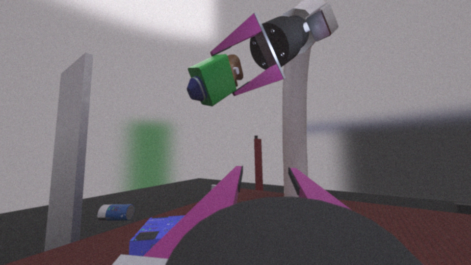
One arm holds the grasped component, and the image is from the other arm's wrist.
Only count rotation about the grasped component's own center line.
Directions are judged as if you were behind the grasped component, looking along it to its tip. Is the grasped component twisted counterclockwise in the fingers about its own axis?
Yes
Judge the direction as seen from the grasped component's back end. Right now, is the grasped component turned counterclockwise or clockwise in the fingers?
Counterclockwise
